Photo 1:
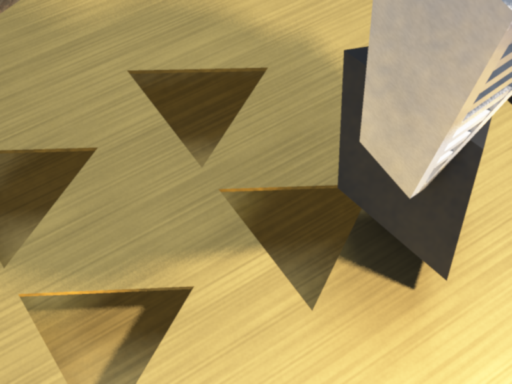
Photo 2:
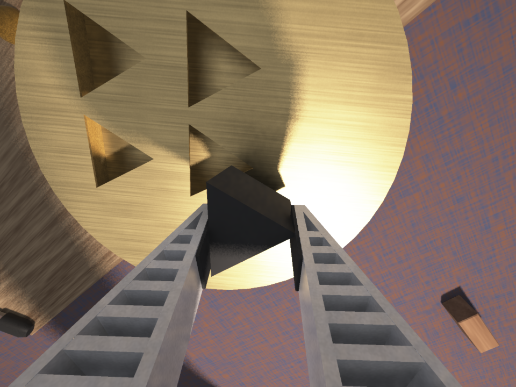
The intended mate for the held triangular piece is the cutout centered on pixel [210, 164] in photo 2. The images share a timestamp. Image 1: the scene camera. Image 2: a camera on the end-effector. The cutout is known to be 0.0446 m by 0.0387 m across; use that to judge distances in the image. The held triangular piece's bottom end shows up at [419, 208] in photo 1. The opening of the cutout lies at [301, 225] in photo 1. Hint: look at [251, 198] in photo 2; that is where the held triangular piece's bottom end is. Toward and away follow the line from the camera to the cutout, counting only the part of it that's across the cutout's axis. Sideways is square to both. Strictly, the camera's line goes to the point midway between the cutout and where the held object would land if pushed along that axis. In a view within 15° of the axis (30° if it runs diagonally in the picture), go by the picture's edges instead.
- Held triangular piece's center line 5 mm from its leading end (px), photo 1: [421, 197]
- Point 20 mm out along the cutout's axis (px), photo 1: [309, 183]
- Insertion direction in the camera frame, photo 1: [-0.05, 0.56, 0.83]
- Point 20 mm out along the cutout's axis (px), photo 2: [201, 173]
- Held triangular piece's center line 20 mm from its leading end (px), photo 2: [247, 209]
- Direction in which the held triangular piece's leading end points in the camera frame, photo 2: [0.08, -0.24, 0.97]
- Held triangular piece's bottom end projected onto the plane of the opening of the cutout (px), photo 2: [252, 194]
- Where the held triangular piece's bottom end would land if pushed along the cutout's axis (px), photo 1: [413, 224]
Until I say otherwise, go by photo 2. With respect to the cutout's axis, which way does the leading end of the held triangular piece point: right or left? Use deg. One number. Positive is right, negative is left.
5
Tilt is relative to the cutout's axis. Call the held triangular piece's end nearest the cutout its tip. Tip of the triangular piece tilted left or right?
Right
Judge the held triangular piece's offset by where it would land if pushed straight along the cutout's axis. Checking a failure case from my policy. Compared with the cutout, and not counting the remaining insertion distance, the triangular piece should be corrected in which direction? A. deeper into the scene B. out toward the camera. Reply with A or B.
B
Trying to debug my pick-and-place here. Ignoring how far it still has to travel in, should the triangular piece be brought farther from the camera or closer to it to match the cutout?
Closer
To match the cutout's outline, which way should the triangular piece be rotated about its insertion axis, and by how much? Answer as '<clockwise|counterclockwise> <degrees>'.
clockwise 5
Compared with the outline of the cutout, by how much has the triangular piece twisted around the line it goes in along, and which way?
Anticlockwise, 5°.
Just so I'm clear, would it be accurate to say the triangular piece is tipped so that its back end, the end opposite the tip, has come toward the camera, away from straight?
Yes
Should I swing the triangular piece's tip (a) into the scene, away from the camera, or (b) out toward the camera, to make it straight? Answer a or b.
b
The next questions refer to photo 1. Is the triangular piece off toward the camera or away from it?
away
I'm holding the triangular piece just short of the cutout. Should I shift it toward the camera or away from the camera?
I should shift it toward the camera.
